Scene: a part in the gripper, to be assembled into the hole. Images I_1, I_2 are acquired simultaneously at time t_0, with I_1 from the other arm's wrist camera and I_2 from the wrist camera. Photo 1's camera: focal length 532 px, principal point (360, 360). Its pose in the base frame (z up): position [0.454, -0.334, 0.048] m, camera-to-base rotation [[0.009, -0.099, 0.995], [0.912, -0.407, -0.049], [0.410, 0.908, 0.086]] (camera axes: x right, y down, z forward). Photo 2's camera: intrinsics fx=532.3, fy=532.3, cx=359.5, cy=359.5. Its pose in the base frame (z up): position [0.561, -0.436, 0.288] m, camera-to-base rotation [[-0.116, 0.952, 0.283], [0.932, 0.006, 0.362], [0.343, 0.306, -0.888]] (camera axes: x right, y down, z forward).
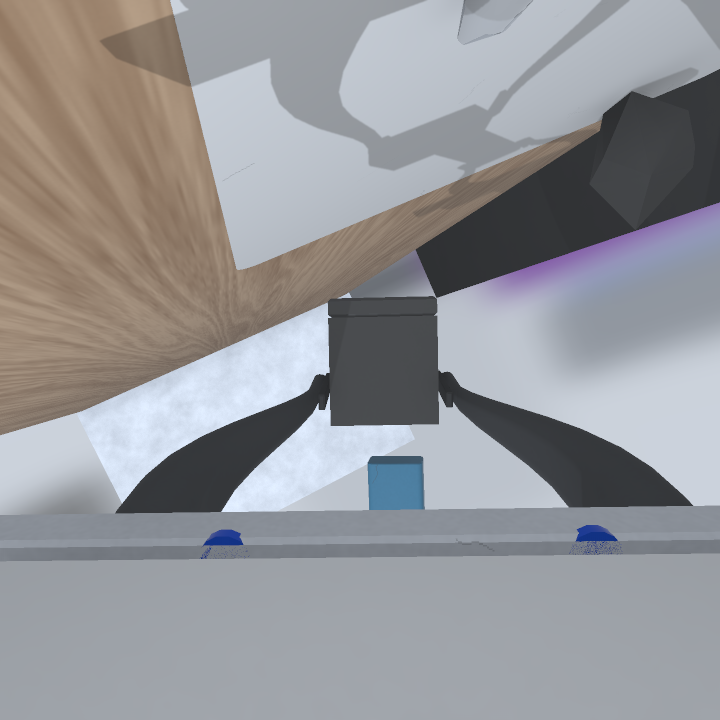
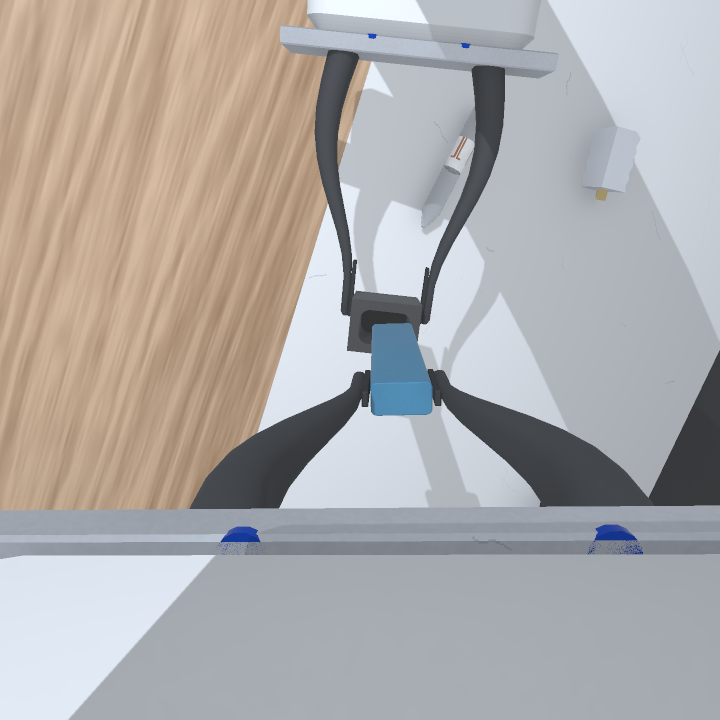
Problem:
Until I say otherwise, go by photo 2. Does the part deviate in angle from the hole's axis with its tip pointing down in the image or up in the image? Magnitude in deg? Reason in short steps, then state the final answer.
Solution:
Tip at (392, 334)
50 mm back along its center line: (396, 367)
If it were straight, that would be at (394, 361)
The difference has a component of 5.4 px down in the image
At about 3.02 px/mm, that's 5.4 / 3.02 = 1.8 mm
Its rear end leans asin(1.8 / 50) = 2° that way, so its tip points up in the image
Answer: 2° up
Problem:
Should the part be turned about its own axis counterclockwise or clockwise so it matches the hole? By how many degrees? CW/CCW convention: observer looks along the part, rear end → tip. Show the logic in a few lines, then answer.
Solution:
Across its tip, its midline runs from (372, 335) to (412, 333)
Matched to the hole, that would run from (372, 332) to (411, 336)
So it's rolled about 8° counterclockwise
Answer: 8° clockwise
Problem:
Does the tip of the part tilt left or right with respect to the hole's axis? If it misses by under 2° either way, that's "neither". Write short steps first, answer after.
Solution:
Tip at (392, 334)
50 mm back along its center line: (396, 367)
If it were straight, that would be at (394, 361)
The difference has a component of 2.0 px right
At about 3.1 px/mm, that's 2.0 / 3.1 = 0.6 mm
Its rear end leans asin(0.6 / 50) = 1° that way, so its tip points left
Answer: neither
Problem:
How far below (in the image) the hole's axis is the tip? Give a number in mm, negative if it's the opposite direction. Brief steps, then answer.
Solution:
Tip at (392, 334), hole at (384, 328)
Gap along the axis ≈ 12.4 mm
Pushed straight in, it lands at (391, 329)
Its miss has a component of 0.7 px down in the image
Scale that way ≈ 2.26 px/mm
Offset = 0.7 / 2.26 = 0.3 mm
Answer: 0.3
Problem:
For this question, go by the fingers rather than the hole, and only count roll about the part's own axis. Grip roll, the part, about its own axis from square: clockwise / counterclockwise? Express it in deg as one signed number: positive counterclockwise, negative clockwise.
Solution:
0
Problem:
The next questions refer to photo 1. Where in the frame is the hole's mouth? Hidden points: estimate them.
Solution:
(383, 419)
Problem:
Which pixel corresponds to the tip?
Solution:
(395, 459)
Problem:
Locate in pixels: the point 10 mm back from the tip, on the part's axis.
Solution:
(396, 491)
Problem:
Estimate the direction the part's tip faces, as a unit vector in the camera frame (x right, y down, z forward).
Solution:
[-0.04, -1.00, -0.07]
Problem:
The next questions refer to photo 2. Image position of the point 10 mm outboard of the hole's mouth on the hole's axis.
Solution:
(384, 332)
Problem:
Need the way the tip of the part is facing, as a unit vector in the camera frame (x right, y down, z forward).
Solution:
[0.03, -0.26, 0.97]
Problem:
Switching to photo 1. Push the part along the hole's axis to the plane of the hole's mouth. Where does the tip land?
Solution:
(394, 418)
